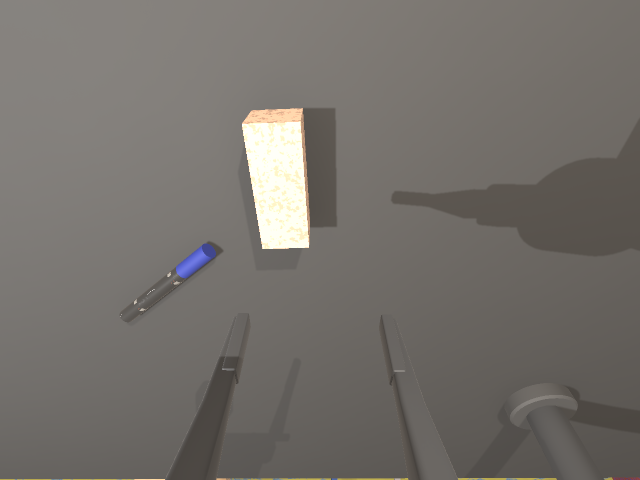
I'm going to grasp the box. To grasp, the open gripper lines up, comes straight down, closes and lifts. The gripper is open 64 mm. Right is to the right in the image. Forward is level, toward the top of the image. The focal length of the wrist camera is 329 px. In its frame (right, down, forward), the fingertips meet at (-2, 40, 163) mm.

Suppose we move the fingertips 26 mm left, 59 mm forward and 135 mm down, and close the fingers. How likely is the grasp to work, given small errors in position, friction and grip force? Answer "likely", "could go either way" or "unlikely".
likely
